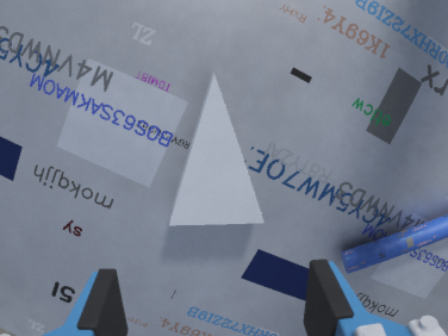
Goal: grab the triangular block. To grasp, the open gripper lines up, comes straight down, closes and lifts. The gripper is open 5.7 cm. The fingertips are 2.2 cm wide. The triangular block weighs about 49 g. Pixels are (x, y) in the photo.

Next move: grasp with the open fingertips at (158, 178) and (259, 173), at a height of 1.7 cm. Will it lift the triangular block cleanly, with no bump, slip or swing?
Yes.
